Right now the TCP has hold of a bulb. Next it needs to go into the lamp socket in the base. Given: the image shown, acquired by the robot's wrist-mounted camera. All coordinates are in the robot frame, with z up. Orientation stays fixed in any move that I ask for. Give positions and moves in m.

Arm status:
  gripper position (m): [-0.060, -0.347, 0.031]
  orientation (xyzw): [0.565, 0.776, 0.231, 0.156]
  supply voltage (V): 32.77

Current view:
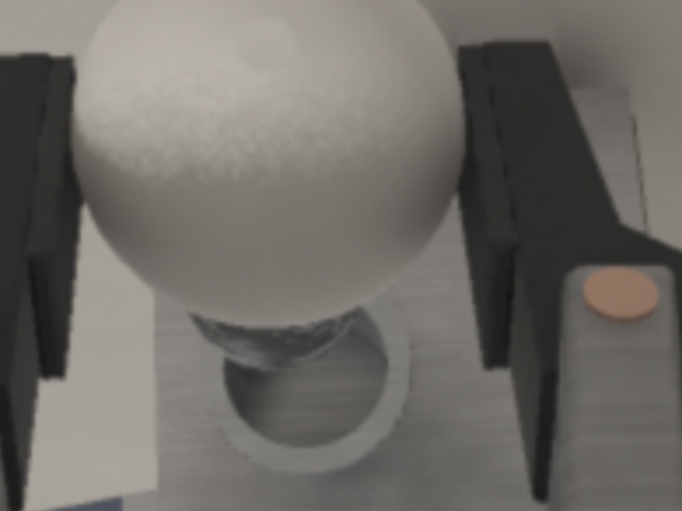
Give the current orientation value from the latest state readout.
[0.565, 0.776, 0.231, 0.156]

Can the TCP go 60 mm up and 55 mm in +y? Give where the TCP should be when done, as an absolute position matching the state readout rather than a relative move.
[-0.060, -0.292, 0.091]
